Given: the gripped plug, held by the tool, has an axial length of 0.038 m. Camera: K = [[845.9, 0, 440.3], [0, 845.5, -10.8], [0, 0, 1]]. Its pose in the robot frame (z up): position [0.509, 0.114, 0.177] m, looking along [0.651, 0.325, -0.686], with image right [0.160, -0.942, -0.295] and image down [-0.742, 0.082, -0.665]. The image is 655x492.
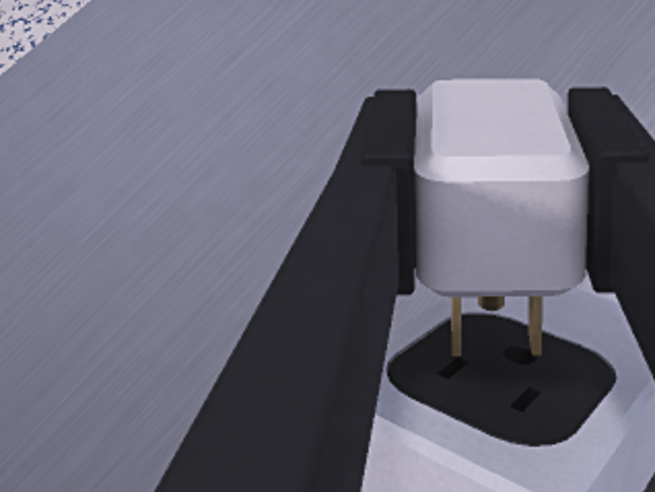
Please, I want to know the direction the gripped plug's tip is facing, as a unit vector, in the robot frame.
[-0.58, 0.14, -0.80]
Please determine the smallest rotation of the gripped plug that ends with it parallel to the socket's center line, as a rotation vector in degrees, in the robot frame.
[4, 9, -2]
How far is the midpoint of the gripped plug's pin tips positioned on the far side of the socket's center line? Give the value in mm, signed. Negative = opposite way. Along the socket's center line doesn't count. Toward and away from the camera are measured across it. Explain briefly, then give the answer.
Tip at (493, 325), socket at (503, 369)
Gap along the axis ≈ 3.0 mm
Pushed straight in, it lands at (491, 342)
Its miss has a component of 24.4 px away from the camera
Scale that way ≈ 3.09 px/mm
Offset = 24.4 / 3.09 = 7.9 mm
So: 7.9
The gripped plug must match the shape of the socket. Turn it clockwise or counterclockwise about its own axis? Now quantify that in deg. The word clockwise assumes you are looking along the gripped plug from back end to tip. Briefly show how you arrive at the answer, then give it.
Across its tip, its midline runs from (451, 326) to (535, 325)
Matched to the socket, that would run from (457, 312) to (531, 339)
So it's rolled about 32° counterclockwise
So: clockwise, 32°
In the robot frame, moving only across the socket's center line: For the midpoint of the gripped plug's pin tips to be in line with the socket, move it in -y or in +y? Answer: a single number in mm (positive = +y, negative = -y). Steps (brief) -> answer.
Move right ≈ 2.6 mm, along [-0.02, -0.96, -0.29]
Move away from the camera ≈ -7.9 mm, along [0.72, 0.19, -0.67]
y: 2.6 × -0.96 + -7.9 × 0.19 = -4.0 mm
So: -4.0
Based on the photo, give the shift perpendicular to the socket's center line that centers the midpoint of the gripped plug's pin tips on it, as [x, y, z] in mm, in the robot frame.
[-5.7, -4.0, 4.5]
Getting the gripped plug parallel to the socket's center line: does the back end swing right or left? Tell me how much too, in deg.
right, 6°
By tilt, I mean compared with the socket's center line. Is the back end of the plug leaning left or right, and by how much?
Left, 6°
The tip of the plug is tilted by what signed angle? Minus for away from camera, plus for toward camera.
-9°
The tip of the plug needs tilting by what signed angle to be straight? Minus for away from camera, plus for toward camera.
+9°
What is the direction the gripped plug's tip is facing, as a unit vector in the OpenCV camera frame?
[0.01, 0.97, 0.22]
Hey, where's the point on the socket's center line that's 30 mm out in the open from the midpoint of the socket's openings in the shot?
(527, 187)
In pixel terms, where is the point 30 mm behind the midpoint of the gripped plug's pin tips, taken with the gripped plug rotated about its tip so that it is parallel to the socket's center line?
(515, 152)
